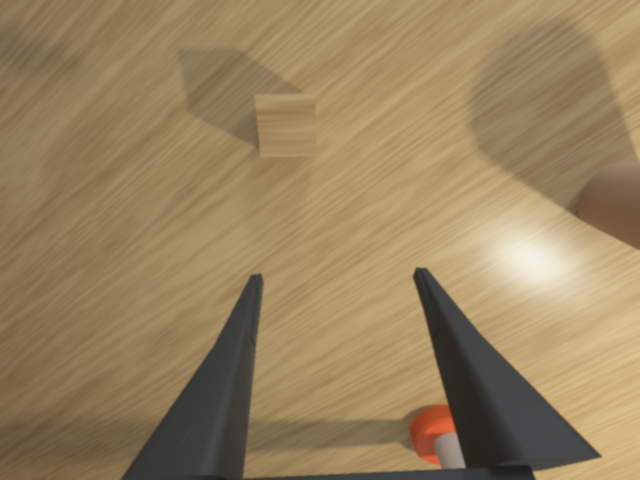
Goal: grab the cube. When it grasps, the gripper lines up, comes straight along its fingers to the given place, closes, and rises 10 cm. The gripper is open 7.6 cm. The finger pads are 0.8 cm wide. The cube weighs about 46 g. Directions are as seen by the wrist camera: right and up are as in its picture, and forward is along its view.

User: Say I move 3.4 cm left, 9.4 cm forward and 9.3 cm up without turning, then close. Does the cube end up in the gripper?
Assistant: Yes

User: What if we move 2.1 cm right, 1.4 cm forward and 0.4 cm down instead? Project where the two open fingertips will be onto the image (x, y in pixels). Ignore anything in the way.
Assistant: (306, 281) and (443, 275)

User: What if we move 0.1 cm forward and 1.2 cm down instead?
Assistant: (263, 300) and (413, 294)

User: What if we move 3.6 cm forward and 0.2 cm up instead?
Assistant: (274, 267) and (395, 262)

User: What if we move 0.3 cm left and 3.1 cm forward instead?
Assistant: (267, 271) and (392, 266)

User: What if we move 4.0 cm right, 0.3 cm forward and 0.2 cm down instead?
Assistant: (343, 281) and (490, 275)

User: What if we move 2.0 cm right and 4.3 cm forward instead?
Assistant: (306, 269) and (422, 264)

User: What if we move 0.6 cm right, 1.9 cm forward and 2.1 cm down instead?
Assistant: (281, 311) and (414, 305)

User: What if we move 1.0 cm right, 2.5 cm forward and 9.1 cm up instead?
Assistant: (288, 118) and (417, 113)
